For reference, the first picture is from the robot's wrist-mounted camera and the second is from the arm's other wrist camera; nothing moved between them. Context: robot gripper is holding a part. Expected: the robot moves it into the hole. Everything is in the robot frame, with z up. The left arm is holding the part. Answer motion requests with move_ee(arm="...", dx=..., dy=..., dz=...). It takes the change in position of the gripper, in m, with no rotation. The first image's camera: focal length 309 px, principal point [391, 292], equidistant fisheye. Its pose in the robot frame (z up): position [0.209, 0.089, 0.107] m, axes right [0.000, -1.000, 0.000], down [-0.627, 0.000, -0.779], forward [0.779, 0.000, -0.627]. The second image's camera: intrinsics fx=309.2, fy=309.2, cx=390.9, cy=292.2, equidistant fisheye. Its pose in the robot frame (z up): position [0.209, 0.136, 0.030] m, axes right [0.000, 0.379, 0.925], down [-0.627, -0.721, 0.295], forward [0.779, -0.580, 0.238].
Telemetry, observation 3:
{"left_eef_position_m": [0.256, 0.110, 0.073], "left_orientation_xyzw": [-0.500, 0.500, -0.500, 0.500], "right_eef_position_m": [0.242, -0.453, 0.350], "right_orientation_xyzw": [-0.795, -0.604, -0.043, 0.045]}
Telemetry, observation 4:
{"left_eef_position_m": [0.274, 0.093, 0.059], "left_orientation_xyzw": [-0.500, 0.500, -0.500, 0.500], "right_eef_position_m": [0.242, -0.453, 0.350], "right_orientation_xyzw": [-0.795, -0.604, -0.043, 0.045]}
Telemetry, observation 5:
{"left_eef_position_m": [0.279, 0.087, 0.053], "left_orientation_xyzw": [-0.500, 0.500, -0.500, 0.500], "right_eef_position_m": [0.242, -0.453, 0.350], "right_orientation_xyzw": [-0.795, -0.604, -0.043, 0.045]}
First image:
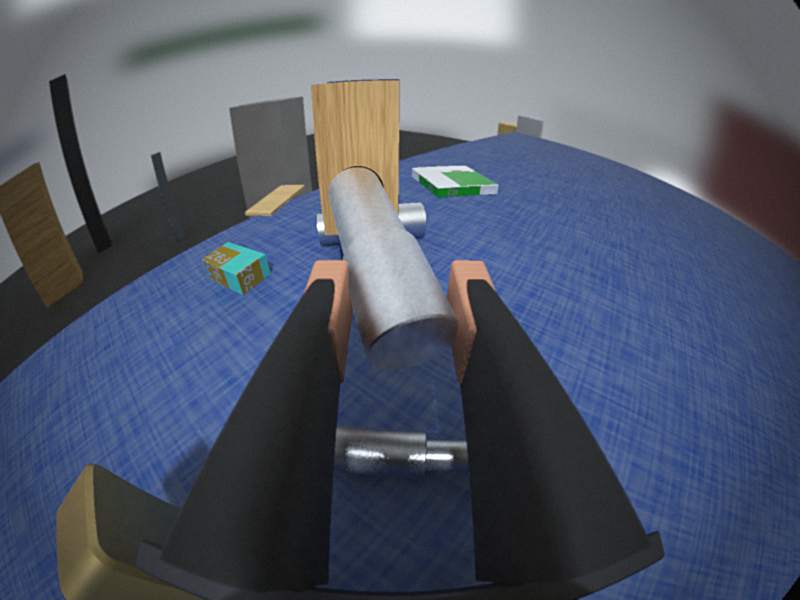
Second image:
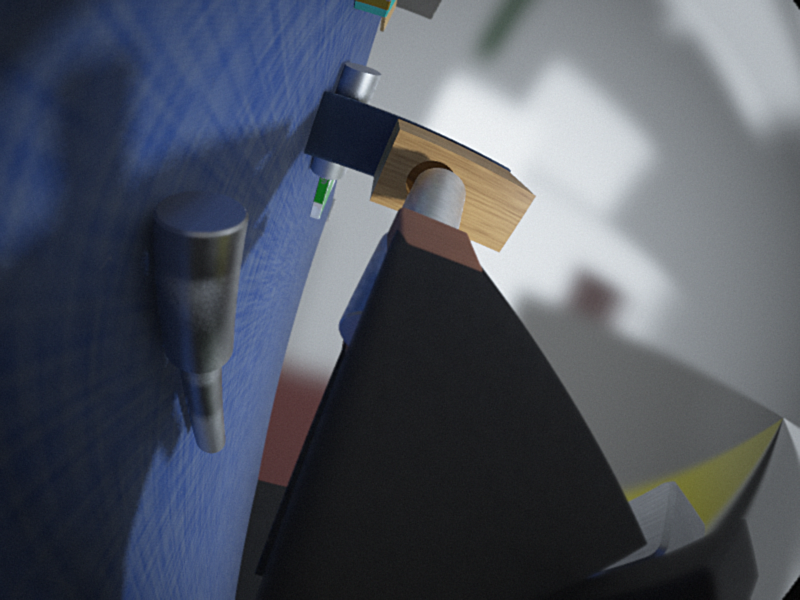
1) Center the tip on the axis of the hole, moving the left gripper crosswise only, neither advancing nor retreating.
move_ee(arm="left", dx=0.000, dy=-0.001, dz=-0.002)
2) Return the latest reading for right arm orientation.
[-0.795, -0.604, -0.043, 0.045]
